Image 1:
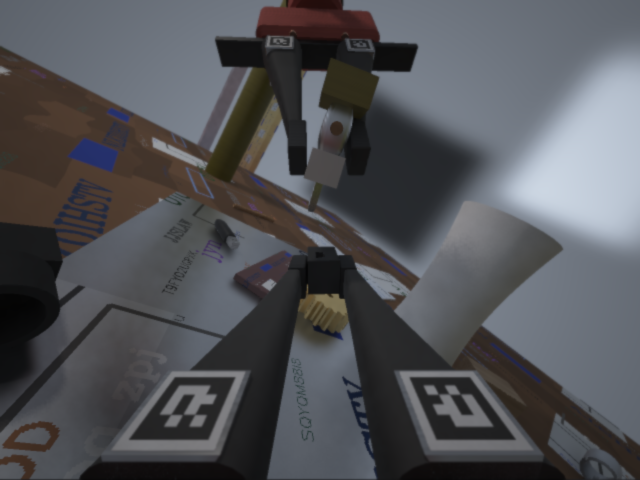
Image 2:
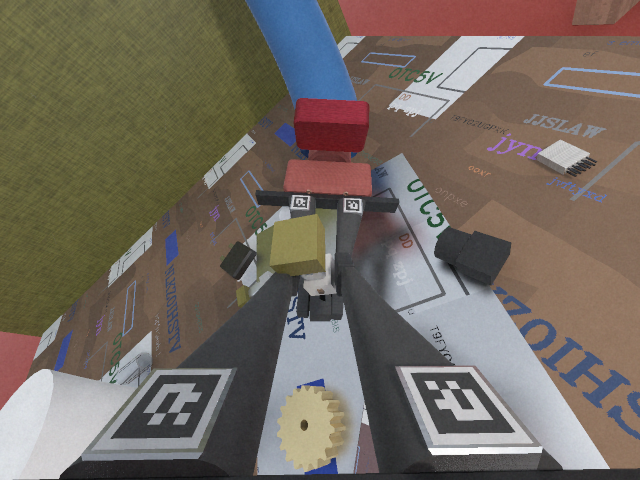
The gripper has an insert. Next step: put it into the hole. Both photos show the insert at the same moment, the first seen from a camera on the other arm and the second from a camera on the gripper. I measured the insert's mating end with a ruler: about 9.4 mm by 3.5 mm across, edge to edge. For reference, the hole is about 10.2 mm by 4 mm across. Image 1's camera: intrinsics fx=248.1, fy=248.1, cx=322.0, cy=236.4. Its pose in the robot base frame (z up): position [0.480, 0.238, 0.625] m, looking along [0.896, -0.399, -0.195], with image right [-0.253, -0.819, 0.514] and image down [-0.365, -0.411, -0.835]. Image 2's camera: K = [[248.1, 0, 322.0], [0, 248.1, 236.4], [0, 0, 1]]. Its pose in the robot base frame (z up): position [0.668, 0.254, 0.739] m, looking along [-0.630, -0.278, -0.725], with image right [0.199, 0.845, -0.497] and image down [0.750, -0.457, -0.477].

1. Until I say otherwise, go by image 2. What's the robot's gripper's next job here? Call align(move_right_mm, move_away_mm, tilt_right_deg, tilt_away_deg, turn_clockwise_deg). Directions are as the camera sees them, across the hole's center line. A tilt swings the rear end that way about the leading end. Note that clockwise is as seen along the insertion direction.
align(-4.7, 2.6, 17, 2, 0)
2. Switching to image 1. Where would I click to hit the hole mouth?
(319, 254)
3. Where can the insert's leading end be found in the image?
(310, 211)
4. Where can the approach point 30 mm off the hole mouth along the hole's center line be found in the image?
(319, 193)
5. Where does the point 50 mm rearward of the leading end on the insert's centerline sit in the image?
(342, 104)
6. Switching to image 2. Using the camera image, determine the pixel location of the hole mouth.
(322, 294)
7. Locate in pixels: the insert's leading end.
(330, 287)
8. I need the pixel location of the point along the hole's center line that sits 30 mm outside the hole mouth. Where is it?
(323, 277)
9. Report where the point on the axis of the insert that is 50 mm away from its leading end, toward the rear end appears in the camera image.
(302, 250)
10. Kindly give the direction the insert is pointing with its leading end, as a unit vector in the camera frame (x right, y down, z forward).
[0.28, 0.51, 0.82]
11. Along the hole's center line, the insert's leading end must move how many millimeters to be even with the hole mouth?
21.4 mm
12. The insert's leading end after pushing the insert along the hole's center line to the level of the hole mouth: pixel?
(328, 298)
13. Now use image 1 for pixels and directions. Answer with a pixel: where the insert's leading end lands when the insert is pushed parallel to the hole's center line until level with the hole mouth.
(310, 252)
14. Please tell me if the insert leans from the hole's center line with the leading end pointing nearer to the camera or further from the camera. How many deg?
nearer, 1 degree
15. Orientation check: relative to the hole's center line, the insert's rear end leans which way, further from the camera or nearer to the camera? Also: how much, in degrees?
further, 1 degree
